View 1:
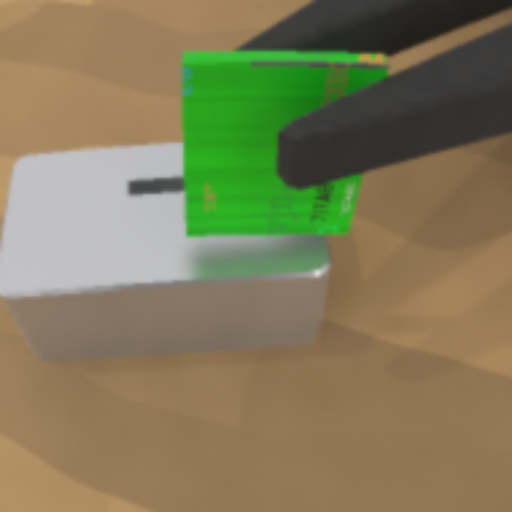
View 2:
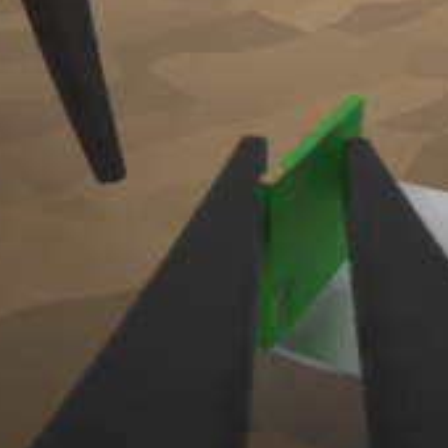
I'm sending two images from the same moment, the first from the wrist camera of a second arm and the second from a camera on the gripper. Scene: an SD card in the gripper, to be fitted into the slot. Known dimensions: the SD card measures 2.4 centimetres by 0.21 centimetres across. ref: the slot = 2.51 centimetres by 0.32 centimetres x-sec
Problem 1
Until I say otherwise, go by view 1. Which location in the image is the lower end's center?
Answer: [267, 230]
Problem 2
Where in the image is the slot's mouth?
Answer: [205, 182]
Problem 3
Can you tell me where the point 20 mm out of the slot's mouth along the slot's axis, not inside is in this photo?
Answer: [199, 90]
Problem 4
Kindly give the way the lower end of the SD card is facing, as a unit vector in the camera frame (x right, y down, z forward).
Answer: [-0.07, 0.58, 0.81]
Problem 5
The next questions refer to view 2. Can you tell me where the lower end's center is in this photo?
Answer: [305, 300]
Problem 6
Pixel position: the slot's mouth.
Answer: [404, 301]
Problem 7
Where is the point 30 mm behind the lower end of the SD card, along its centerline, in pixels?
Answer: [315, 147]
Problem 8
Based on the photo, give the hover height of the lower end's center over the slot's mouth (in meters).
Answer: 0.0025 m
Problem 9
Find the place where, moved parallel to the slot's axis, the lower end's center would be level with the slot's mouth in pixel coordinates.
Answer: [305, 311]
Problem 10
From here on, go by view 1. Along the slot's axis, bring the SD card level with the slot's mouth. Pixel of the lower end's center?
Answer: [266, 240]
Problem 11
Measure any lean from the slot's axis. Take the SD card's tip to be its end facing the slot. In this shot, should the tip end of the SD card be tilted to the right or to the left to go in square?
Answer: It should be tilted to the right.
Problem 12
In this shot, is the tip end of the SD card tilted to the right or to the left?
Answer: It's tilted to the left.
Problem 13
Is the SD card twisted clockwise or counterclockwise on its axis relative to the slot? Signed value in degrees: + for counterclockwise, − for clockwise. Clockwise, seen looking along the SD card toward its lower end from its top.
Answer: -1.2
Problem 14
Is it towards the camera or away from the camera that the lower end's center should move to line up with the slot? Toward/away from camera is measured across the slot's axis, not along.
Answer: away
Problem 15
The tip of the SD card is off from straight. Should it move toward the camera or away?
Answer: away
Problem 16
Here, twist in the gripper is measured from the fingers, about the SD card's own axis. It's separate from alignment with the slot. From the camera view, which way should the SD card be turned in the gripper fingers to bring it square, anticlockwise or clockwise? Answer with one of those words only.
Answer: anticlockwise
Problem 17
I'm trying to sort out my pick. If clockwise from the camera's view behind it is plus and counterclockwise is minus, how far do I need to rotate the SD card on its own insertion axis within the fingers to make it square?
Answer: -30.0°
